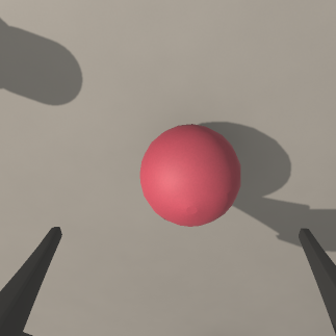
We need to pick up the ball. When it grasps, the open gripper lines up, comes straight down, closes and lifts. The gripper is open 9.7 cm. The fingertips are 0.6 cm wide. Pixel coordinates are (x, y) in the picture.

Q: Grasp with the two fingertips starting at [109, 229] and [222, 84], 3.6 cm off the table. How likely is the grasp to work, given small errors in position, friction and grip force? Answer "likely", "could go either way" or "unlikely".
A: unlikely
